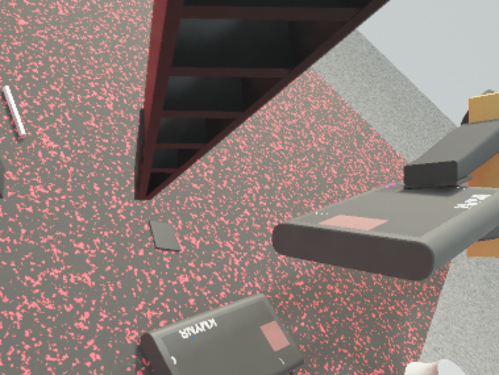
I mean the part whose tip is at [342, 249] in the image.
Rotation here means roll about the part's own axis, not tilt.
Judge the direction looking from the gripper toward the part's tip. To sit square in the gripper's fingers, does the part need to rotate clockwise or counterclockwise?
clockwise
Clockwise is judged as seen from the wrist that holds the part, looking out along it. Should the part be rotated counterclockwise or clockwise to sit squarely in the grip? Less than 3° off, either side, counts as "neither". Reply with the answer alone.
clockwise
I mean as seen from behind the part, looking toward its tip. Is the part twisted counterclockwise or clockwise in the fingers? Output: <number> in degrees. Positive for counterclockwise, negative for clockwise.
+8
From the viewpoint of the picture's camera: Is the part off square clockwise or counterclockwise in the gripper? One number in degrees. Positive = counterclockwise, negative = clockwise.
-8
